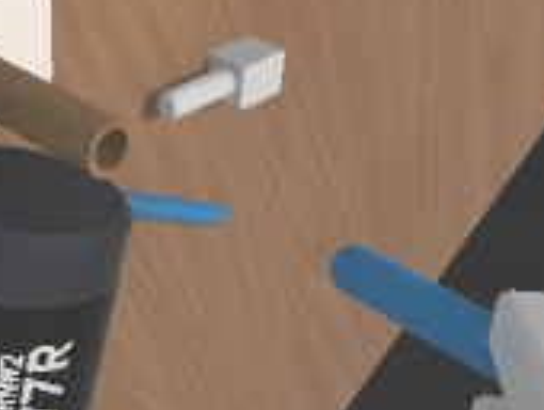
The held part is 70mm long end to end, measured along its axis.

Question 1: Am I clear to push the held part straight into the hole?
Not yet. Tilt the held part's rear end 8 deg away from the camera, pivoting on its tip. Move the held part 1 mm down in the image and 1 mm away from the camera. Then slide it straight in.
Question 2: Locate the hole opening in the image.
(111, 149)
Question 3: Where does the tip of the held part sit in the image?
(336, 259)
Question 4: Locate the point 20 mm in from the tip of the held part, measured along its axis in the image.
(460, 328)
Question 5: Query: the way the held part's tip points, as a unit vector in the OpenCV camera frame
[-0.67, -0.41, 0.62]
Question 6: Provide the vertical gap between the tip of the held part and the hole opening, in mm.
44 mm
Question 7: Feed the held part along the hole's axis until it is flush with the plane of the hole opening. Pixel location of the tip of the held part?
(110, 141)
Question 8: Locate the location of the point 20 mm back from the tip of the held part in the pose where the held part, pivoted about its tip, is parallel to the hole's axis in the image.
(468, 328)
